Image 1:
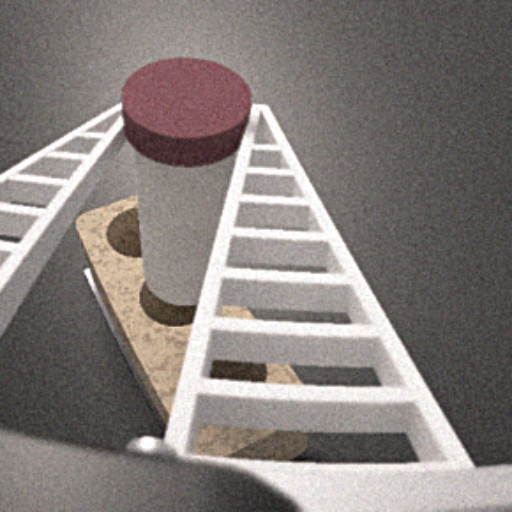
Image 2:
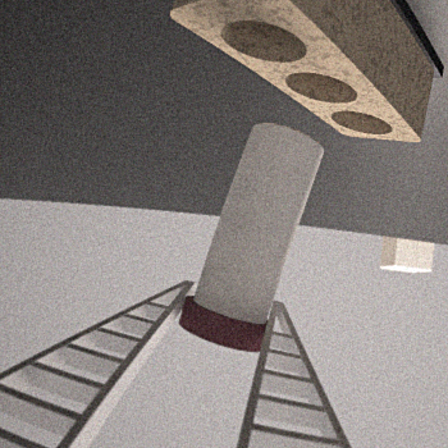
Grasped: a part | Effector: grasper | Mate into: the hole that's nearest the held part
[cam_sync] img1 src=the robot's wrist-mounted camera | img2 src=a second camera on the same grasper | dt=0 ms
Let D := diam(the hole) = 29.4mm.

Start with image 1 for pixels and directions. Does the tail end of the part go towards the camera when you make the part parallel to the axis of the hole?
No
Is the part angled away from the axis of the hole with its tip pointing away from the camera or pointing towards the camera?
Away
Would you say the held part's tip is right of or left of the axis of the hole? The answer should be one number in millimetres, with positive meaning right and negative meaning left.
+3.9
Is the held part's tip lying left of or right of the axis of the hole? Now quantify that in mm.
Right, 3.9 mm
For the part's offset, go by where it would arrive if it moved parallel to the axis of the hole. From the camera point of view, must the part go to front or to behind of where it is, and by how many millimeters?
To behind, 10.1 mm
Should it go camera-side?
No.
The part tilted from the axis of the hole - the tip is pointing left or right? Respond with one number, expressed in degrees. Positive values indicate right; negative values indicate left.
-5
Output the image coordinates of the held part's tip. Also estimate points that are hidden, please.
(184, 273)
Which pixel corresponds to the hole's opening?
(177, 295)
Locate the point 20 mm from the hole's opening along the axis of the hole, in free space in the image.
(171, 261)
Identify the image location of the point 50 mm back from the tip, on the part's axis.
(184, 168)
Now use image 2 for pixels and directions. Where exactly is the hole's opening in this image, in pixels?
(321, 88)
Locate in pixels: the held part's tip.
(289, 137)
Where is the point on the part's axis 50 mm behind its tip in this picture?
(243, 266)
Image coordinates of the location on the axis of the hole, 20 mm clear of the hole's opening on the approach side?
(309, 134)
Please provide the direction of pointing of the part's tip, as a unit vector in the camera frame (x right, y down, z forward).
[0.32, -0.95, -0.02]
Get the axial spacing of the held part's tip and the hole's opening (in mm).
25.0 mm
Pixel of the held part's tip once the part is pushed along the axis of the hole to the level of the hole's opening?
(305, 76)
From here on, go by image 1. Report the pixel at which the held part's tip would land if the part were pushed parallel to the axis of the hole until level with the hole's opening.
(191, 314)
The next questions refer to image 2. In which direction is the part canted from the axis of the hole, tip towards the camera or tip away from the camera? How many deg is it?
Away, 2°
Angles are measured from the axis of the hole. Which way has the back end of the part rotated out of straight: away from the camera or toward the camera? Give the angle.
Toward the camera, 2°
